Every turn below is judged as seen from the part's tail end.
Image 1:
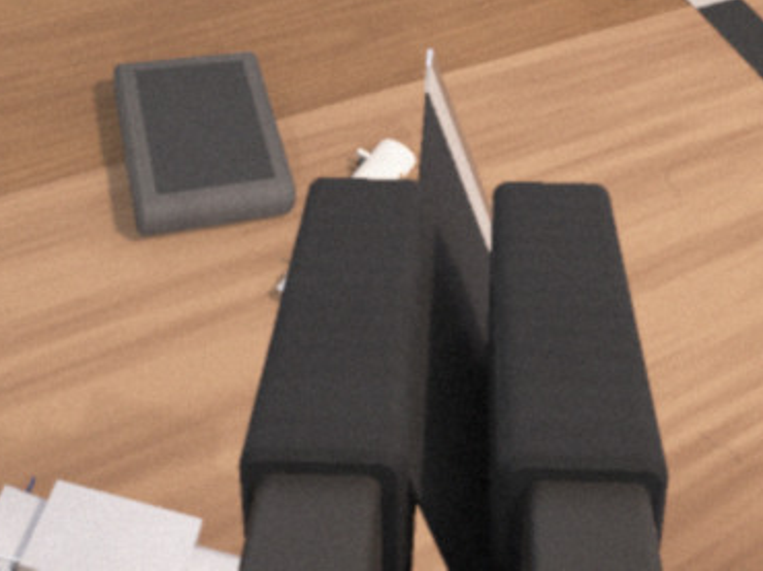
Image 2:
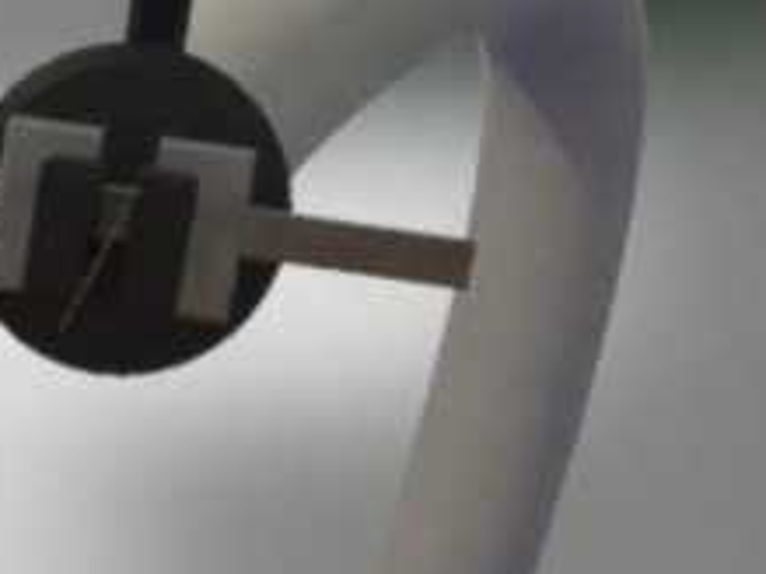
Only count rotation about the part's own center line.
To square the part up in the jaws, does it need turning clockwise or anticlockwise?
clockwise
